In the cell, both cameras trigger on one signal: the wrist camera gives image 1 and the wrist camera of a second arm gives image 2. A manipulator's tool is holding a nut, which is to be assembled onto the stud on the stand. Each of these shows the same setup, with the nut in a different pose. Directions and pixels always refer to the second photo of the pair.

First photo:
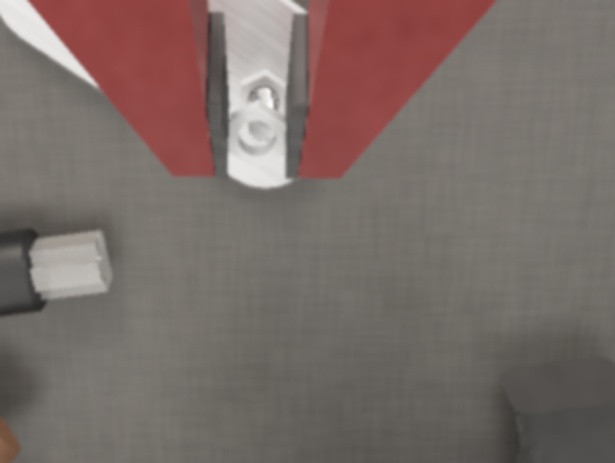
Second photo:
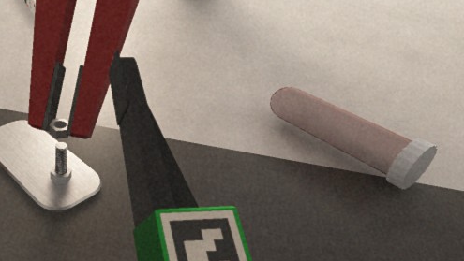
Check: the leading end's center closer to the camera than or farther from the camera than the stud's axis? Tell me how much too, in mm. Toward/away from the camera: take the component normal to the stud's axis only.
farther, 1.9 mm
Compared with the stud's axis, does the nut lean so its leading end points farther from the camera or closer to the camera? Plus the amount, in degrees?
0 degrees
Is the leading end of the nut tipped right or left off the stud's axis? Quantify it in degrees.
0 degrees
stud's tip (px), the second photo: (61, 145)
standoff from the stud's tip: 6.1 mm

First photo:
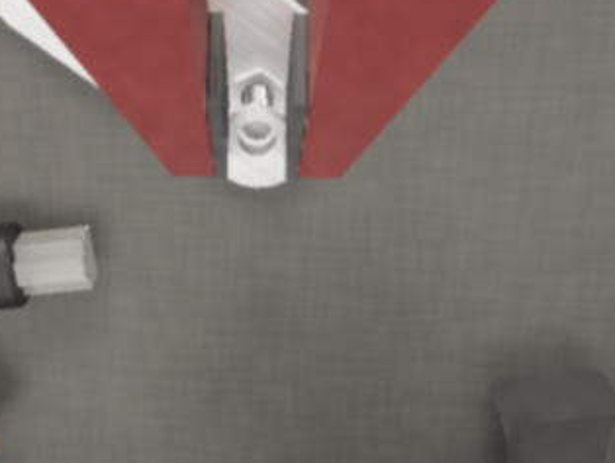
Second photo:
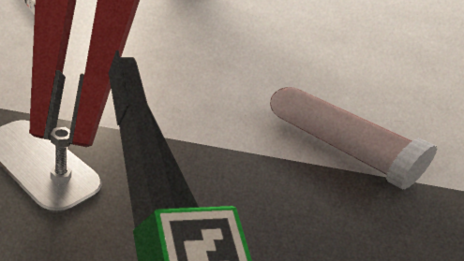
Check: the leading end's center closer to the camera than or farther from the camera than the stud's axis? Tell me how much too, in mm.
0.0 mm
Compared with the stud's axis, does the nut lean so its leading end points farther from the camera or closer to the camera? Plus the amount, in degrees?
0 degrees
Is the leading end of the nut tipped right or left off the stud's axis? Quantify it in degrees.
0 degrees
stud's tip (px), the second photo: (61, 145)
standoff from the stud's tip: 2.3 mm
